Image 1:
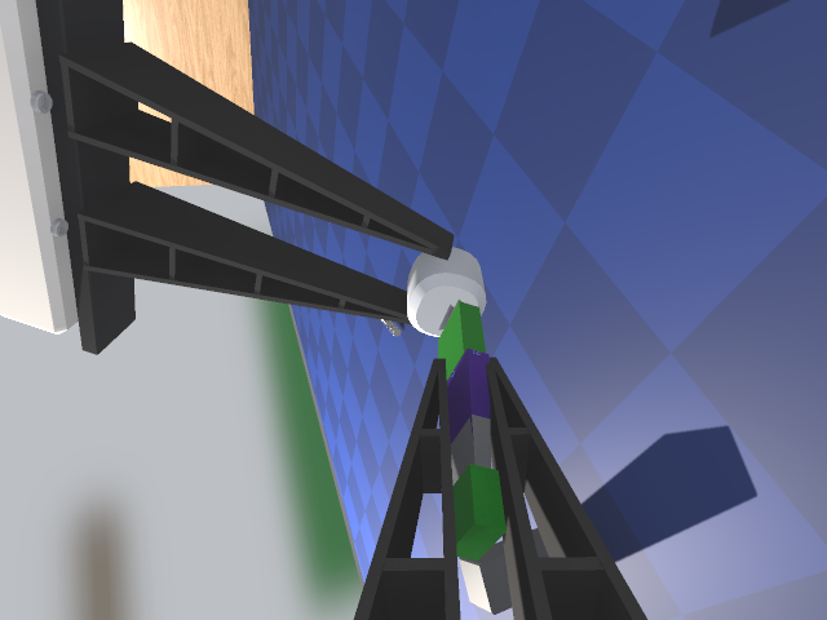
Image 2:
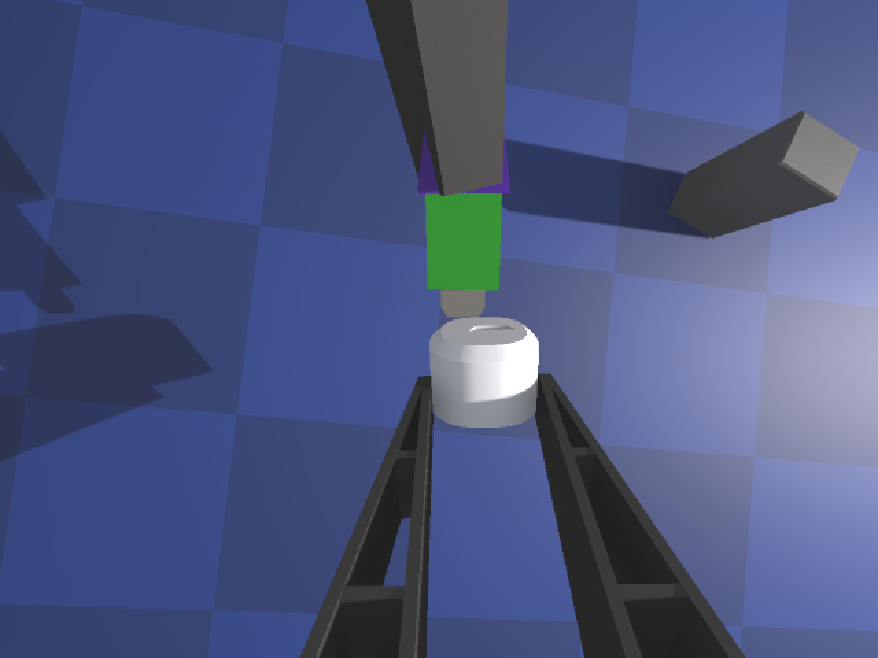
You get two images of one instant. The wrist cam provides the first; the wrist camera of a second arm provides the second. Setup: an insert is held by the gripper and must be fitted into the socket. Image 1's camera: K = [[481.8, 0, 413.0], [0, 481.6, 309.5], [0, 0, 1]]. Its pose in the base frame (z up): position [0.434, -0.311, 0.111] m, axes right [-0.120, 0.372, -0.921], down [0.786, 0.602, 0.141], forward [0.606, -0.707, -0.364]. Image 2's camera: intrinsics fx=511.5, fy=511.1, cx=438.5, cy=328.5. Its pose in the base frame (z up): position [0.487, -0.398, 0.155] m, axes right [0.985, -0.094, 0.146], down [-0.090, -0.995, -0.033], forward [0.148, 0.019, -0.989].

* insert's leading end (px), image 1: [456, 308]
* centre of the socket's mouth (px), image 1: [448, 318]
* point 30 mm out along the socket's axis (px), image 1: [456, 404]
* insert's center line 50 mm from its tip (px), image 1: [471, 486]
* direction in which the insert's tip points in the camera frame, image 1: [0.02, -0.62, 0.78]
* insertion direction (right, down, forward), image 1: [0.00, -0.61, 0.79]
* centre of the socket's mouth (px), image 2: [491, 327]
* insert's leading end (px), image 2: [463, 315]
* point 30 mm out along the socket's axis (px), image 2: [492, 170]
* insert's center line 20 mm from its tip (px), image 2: [463, 213]
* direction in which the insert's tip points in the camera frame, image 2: [0.01, 0.93, 0.36]
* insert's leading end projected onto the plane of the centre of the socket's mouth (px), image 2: [463, 328]
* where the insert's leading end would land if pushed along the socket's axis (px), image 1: [456, 302]

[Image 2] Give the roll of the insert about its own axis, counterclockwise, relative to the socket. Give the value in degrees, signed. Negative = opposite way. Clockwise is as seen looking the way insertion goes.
-2.4

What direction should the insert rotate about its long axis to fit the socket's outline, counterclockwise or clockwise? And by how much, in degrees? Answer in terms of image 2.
counterclockwise, 2.4°

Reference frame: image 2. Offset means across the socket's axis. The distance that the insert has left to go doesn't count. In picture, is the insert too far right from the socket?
No

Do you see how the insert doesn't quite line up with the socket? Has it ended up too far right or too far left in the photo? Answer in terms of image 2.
It's ended up too far left.

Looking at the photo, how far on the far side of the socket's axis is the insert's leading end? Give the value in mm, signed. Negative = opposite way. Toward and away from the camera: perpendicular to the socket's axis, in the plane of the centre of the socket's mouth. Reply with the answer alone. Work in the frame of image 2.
-0.4
